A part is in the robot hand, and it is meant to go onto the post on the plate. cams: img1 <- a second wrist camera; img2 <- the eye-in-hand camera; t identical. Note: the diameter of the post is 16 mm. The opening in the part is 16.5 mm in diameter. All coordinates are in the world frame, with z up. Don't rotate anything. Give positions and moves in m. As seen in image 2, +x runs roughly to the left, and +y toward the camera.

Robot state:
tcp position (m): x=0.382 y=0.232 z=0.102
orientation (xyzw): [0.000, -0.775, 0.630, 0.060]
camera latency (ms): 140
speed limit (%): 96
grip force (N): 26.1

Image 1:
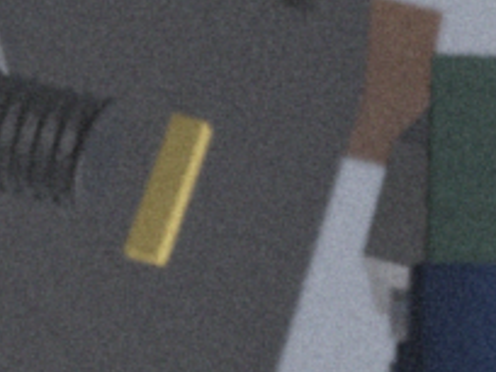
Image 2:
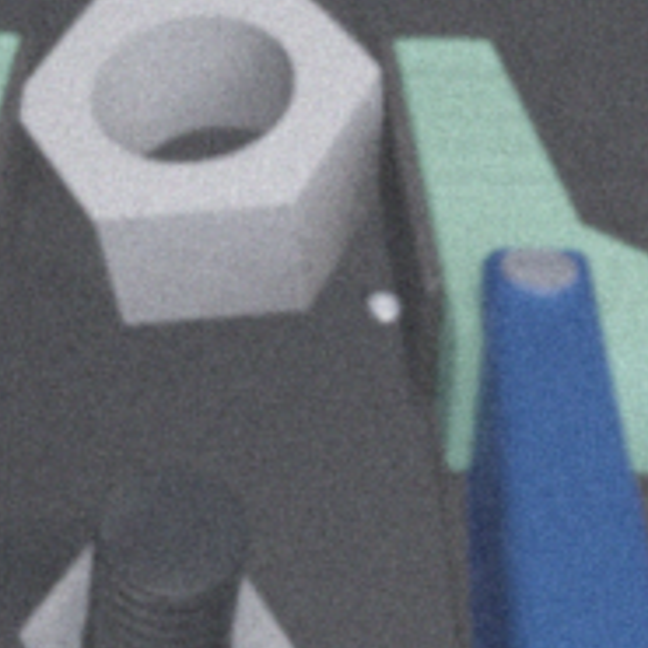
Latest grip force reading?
26.1 N
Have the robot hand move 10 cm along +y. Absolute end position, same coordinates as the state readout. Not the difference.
x=0.382 y=0.332 z=0.102
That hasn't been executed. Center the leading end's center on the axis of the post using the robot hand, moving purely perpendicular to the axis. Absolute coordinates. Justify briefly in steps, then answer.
Now at x=0.382 y=0.232 z=0.102
Move by x=0.000 y=0.005 z=0.000
x: 0.382 + 0.000 = 0.382
y: 0.232 + 0.005 = 0.237
z: 0.102 + 0.000 = 0.102
=> x=0.382 y=0.237 z=0.102
